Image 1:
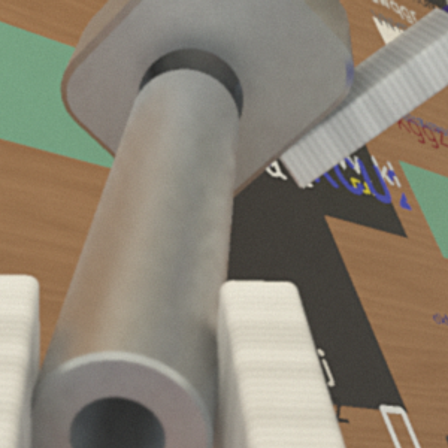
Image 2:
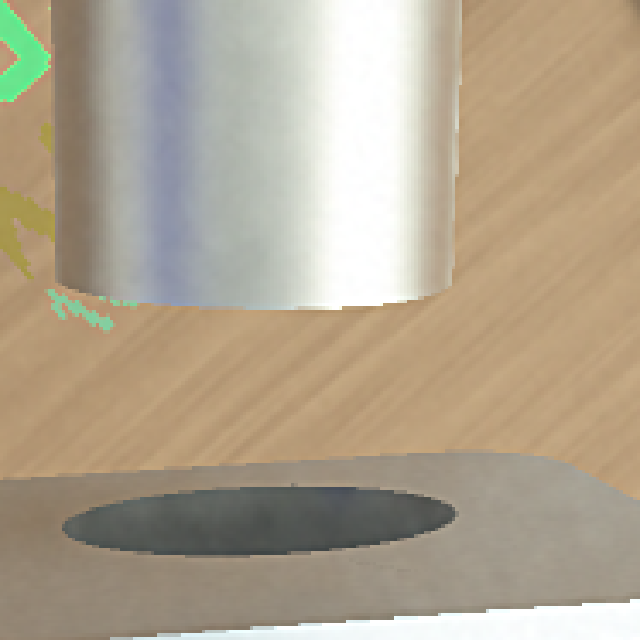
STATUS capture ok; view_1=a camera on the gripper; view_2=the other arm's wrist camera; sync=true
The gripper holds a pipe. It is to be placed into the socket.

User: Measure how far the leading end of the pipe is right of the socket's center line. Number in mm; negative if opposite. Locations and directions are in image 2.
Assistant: 0.2

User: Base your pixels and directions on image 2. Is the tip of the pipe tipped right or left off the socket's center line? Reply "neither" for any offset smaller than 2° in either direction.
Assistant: left

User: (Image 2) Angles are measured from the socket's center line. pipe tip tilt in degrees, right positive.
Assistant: -2.8

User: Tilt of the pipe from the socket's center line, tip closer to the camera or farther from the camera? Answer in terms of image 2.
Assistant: farther

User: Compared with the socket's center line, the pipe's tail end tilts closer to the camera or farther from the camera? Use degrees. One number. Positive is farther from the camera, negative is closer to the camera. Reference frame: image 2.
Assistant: -3.1
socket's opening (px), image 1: (190,100)
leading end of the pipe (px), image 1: (184,123)
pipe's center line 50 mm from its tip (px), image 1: (162,228)
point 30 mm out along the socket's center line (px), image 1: (177,164)
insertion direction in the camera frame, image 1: [0.10, -0.55, 0.83]
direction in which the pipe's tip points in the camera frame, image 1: [0.09, -0.49, 0.87]
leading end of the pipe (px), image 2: (253,278)
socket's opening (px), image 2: (259,518)
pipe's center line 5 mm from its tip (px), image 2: (254,175)
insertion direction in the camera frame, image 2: [0.04, 0.95, 0.30]
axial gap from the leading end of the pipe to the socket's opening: 12.0 mm
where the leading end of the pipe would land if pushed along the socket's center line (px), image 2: (262,518)
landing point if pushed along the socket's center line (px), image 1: (189,100)
